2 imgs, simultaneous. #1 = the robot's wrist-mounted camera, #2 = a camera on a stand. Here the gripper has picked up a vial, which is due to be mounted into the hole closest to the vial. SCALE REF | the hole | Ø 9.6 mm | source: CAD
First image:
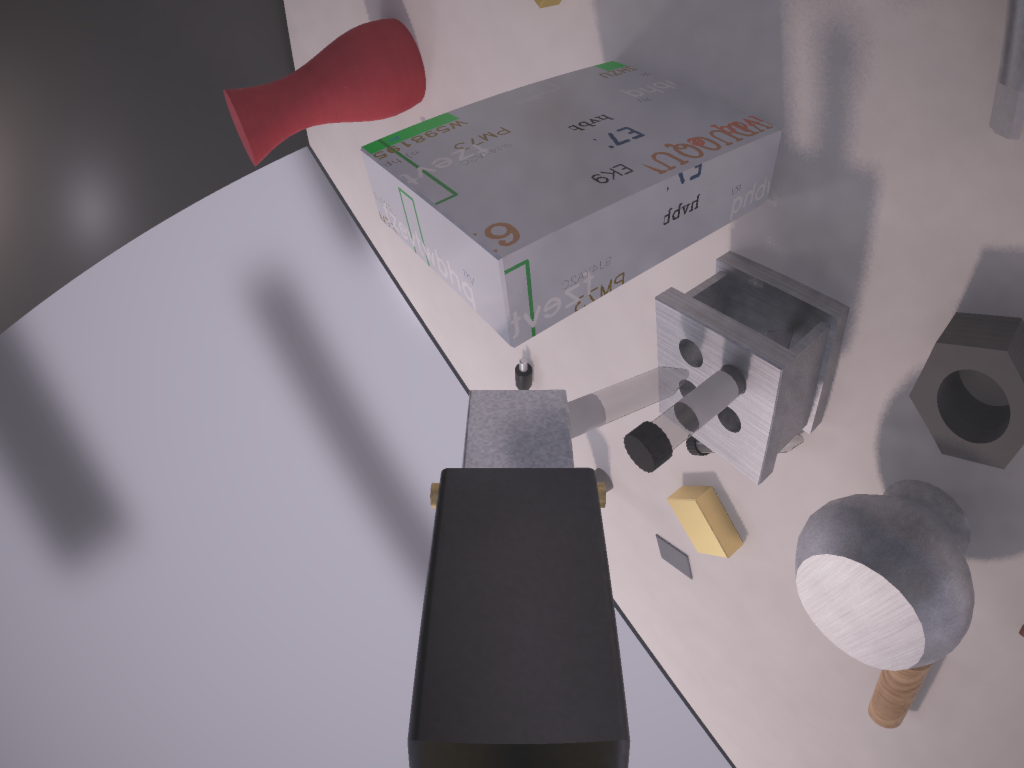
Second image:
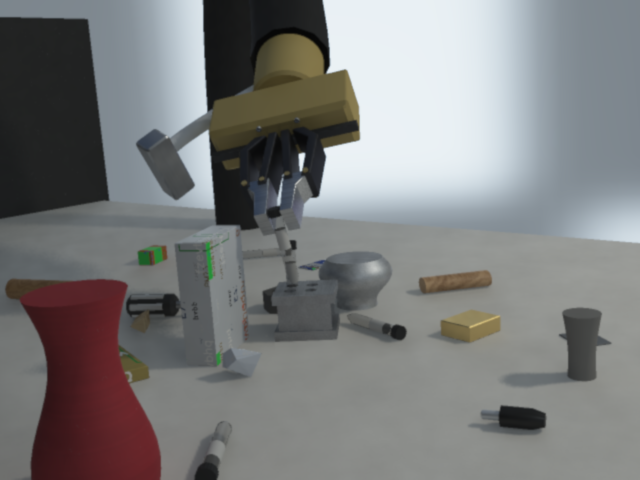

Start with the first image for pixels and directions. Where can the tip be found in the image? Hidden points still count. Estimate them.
x=686, y=372
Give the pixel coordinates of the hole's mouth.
x=690, y=353
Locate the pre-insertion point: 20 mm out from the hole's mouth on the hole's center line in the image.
x=642, y=388
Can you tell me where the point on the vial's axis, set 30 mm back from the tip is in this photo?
x=603, y=406
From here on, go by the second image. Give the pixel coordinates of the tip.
x=295, y=286
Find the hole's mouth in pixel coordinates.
x=290, y=290
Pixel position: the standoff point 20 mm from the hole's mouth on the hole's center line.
x=288, y=266
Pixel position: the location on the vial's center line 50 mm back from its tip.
x=279, y=227
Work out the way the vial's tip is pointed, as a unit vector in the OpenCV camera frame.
[0.25, 0.93, 0.28]
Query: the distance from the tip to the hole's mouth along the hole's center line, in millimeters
3.2 mm
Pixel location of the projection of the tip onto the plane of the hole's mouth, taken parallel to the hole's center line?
x=296, y=290
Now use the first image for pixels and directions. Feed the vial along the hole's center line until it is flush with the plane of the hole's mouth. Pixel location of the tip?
x=693, y=367
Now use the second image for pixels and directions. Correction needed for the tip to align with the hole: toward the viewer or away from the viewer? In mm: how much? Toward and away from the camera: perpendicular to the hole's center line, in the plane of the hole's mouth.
Toward, 0.7 mm
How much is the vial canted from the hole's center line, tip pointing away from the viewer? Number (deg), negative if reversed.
+5
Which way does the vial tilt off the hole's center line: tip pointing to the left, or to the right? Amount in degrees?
Right, 11°
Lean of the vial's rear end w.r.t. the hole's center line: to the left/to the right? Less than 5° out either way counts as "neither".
Left
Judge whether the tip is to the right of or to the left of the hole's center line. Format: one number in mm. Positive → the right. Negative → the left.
+4.8
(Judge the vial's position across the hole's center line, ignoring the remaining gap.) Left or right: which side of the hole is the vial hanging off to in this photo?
right
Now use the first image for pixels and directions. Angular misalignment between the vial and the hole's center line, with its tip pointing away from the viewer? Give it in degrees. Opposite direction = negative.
+4
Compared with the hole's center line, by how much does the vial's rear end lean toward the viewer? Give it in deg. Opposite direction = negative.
+4
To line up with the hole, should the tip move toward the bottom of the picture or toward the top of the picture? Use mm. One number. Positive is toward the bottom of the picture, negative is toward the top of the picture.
-3.9
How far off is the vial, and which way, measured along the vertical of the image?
3.9 mm toward the bottom
